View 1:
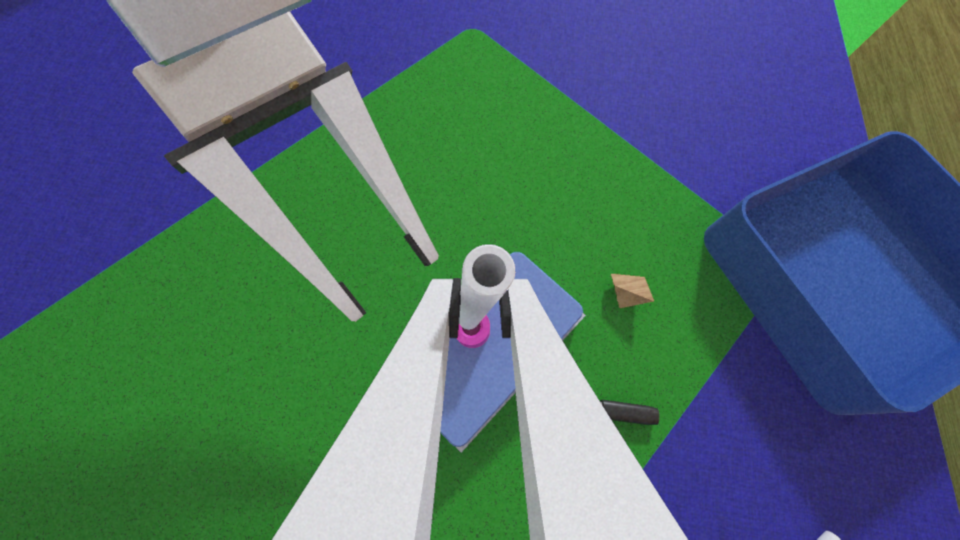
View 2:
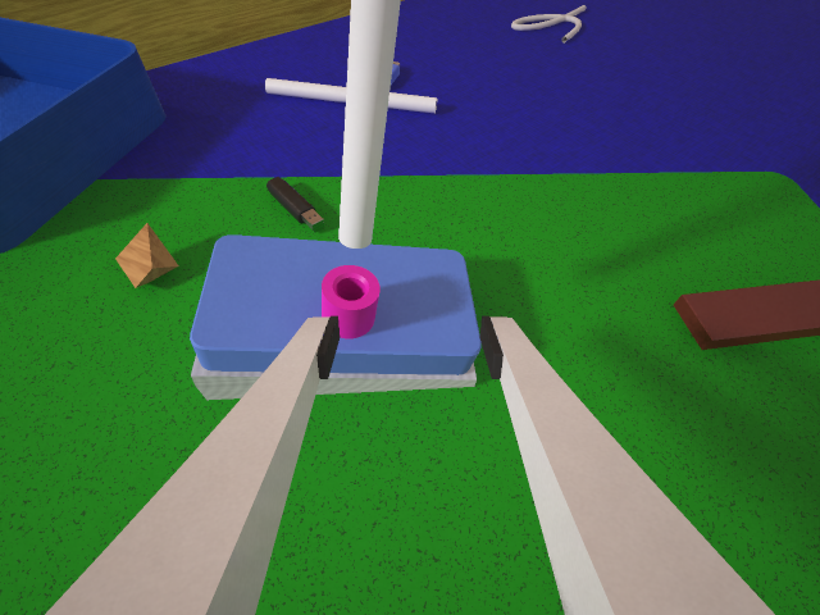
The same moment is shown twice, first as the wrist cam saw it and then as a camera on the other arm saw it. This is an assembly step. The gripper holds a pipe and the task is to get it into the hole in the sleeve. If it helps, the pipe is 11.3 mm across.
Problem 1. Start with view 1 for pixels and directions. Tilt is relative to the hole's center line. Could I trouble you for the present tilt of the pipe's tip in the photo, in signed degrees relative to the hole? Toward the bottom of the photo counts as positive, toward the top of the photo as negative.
-5°
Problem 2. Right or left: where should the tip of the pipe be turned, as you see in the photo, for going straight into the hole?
right
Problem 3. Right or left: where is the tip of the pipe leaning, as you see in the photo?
left
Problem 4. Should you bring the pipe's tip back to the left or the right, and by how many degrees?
The right, 5°
